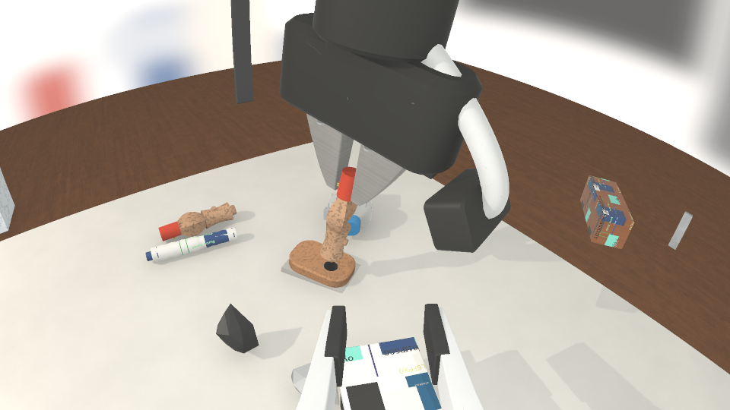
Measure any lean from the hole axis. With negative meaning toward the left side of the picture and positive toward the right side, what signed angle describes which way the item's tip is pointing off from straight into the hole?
-5°
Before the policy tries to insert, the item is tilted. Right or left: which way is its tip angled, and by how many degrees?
Left, 5 degrees
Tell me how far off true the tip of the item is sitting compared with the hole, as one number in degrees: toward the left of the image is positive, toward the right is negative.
5°
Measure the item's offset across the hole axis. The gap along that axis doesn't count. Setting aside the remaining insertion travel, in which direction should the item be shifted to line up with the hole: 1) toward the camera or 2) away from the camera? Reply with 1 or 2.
2
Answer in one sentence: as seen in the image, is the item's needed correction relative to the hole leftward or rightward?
Its needed correction is rightward.
